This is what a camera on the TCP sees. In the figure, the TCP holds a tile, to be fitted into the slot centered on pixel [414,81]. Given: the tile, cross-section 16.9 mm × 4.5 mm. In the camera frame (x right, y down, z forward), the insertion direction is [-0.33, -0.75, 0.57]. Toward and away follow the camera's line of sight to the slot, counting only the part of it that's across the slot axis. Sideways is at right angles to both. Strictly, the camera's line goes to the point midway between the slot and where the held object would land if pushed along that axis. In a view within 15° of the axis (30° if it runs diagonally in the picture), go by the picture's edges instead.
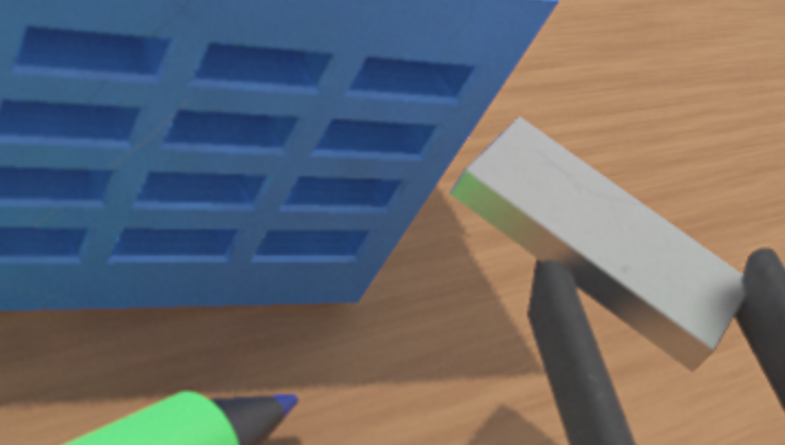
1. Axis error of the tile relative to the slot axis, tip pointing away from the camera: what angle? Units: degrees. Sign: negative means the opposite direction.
-28
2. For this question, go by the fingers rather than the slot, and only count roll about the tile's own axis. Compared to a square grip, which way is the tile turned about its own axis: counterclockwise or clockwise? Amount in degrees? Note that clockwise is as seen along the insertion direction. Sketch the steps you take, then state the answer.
Across its tip, its midline runs from (476, 166) to (492, 141)
Square in the fingers, that would run from (481, 160) to (487, 146)
So it's rolled about 31° clockwise
=> clockwise, 31°
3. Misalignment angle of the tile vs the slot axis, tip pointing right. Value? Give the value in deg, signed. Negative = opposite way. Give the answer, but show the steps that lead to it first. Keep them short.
Tip at (484, 153)
30 mm back along its center line: (681, 295)
If it were straight, that would be at (602, 333)
The difference has a component of 91.7 px right
At about 8.66 px/mm, that's 91.7 / 8.66 = 10.6 mm
Its tail end leans asin(10.6 / 30) = 21° that way, so its tip points left
=> -21
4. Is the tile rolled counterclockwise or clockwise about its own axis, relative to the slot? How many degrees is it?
counterclockwise, 4°
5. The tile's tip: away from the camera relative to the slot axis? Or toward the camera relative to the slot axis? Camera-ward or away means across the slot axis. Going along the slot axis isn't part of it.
away
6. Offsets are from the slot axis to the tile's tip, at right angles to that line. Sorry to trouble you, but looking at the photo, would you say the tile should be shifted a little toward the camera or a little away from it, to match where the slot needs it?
toward
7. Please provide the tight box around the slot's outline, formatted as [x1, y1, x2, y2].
[350, 59, 477, 100]
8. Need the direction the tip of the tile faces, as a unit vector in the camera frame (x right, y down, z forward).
[-0.77, -0.61, 0.21]
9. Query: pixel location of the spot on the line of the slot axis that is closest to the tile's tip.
(460, 153)
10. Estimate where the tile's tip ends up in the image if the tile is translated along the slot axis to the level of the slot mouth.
(438, 82)
